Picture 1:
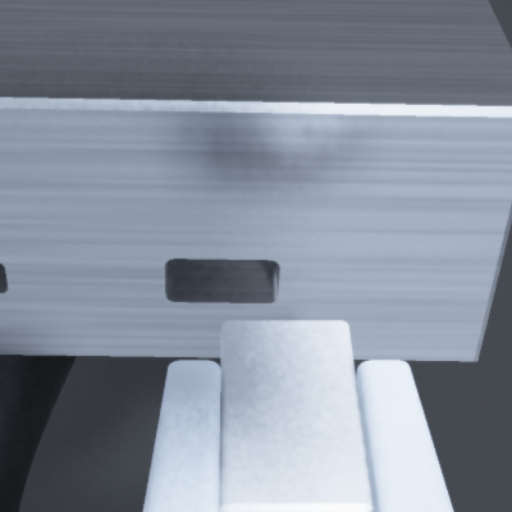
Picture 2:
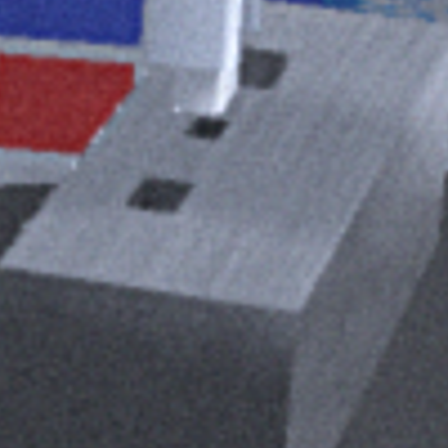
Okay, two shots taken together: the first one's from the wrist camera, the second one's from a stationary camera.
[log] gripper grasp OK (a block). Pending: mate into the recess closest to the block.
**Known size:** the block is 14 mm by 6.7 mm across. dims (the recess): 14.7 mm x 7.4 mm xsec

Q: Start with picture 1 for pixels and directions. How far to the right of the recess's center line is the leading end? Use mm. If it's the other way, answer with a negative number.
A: +7.2
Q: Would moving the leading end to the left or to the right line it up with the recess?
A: Left
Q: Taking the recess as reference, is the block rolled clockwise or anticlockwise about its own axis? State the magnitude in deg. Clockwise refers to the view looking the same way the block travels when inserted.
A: Anticlockwise, 1°
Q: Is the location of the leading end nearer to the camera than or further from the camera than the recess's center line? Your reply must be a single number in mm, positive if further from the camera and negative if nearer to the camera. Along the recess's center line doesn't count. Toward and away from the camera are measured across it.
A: -5.9
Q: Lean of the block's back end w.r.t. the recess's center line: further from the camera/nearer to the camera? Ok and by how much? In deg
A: 0°
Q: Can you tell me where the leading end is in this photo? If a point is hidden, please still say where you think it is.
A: (284, 339)
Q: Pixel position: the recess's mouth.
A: (222, 281)
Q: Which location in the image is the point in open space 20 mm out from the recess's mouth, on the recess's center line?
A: (221, 396)
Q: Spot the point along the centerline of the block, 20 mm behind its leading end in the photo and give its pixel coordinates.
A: (293, 485)
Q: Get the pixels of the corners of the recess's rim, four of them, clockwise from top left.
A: (164, 258), (280, 260), (277, 303), (165, 302)
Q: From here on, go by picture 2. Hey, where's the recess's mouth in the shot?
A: (159, 195)
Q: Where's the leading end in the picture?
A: (204, 99)
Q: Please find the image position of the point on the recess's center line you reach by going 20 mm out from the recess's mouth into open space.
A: (171, 59)
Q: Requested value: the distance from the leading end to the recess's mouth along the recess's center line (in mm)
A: 17.1 mm
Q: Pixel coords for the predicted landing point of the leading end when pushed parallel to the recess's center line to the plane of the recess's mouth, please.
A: (194, 216)
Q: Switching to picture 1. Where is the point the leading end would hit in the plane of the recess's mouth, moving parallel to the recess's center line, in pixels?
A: (278, 244)
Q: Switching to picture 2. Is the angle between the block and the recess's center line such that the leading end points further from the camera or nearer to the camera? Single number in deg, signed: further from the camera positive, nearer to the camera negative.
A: 0
